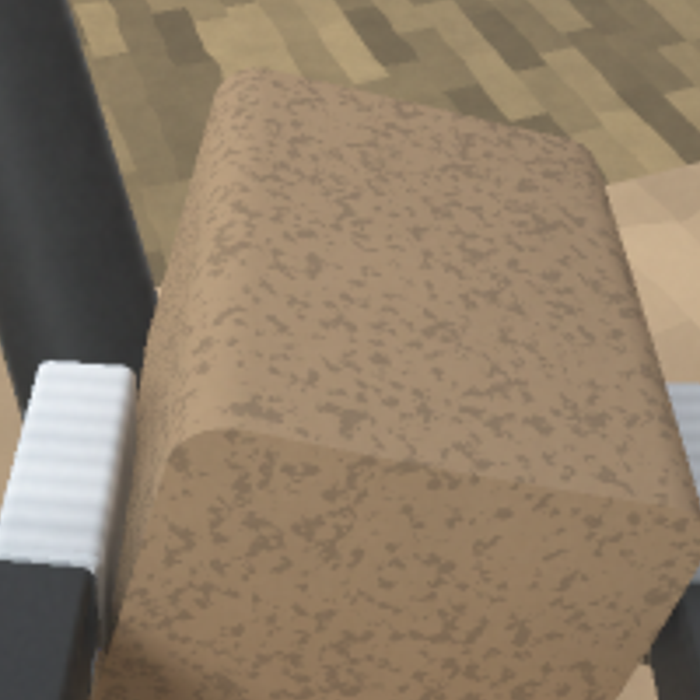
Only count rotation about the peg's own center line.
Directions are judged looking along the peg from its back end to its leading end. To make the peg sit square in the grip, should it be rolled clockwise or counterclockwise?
Counterclockwise
